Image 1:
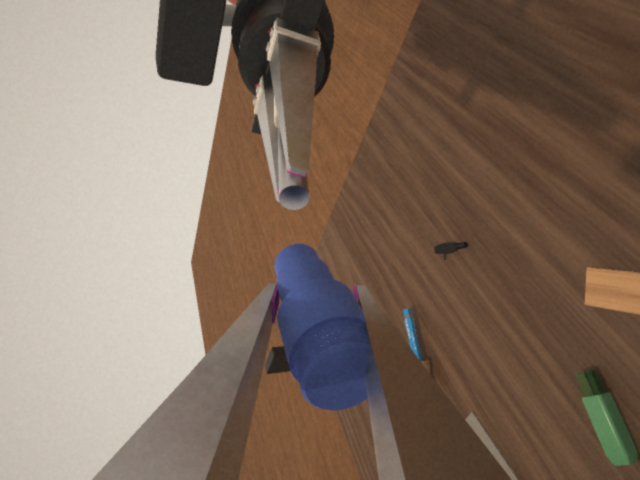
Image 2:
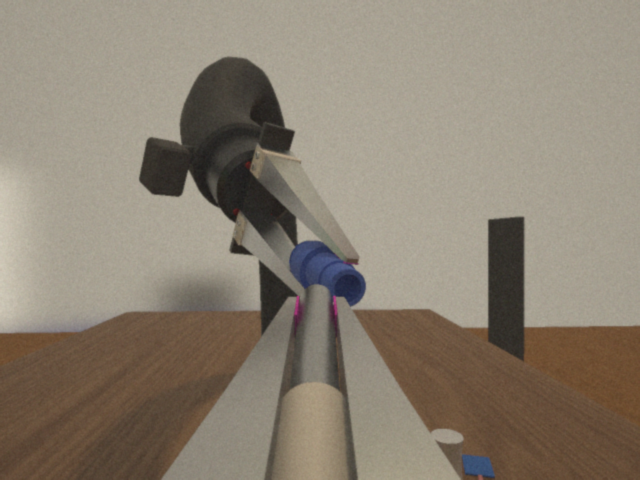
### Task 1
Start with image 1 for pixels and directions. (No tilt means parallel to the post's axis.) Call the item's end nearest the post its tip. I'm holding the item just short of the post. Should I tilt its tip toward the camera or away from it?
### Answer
Toward the camera.
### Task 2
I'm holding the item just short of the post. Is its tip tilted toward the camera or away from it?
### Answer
Away from the camera.
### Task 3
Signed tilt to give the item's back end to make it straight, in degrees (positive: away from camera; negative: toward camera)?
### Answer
+15°
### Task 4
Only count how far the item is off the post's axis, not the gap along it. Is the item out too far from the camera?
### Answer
Yes
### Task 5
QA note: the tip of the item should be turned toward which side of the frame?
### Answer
Right
